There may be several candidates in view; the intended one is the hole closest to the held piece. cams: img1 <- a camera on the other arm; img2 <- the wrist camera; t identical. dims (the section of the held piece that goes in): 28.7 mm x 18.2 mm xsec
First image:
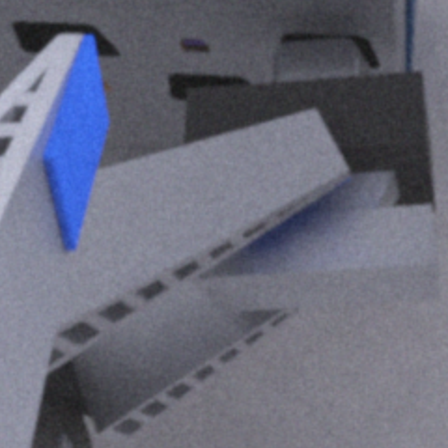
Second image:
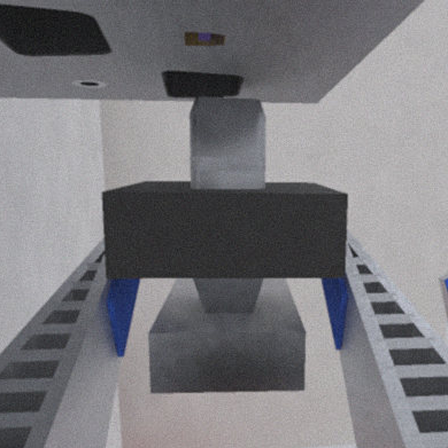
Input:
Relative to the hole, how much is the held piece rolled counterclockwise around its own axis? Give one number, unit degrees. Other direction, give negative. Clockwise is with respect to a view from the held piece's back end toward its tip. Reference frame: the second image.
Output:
4

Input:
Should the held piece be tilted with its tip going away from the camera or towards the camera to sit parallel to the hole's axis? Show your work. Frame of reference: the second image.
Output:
If it were straight, the held piece would be seen about 79° from end-on
It's seen about 85° from end-on
Its back end leans 85 - 79 = 6° away from the camera, so its tip points towards the camera
=> Away

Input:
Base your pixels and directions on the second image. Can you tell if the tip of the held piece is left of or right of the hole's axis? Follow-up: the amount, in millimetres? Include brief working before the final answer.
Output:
Tip at [228, 102], hole at [203, 86]
Gap along the axis ≈ 4.2 mm
Pushed straight in, it lands at [228, 85]
Its miss has a component of 25.2 px right
Scale that way ≈ 3.95 px/mm
Offset = 25.2 / 3.95 = 6.4 mm
=> Right, 6.4 mm

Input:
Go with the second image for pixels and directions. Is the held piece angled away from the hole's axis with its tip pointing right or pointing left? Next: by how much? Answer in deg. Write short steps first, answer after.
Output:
Tip at [228, 102]
50 mm back along its center line: [229, 292]
If it were straight, that would be at [232, 295]
The difference has a component of 2.4 px left
At about 3.73 px/mm, that's 2.4 / 3.73 = 0.6 mm
Its back end leans asin(0.6 / 50) = 1° that way, so its tip points right
=> Right, 1 degree

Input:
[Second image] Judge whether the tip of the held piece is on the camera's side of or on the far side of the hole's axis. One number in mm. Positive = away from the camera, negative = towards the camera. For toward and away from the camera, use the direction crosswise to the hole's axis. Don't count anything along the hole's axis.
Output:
-1.3

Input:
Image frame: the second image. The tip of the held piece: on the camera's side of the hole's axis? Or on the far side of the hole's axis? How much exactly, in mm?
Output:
Camera's side, 1.3 mm

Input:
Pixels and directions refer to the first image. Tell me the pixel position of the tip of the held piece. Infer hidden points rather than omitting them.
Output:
[319, 53]

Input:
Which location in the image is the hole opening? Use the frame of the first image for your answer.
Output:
[327, 51]

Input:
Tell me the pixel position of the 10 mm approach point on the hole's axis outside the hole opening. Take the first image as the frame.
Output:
[324, 82]

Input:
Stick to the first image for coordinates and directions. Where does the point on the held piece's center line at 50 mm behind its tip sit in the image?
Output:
[321, 225]

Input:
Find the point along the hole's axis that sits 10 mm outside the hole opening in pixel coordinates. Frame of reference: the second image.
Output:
[204, 126]

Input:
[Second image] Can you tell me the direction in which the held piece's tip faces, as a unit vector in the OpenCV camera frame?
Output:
[0.01, -0.98, -0.20]

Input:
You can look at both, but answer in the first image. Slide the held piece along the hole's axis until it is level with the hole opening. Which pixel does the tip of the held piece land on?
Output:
[320, 40]
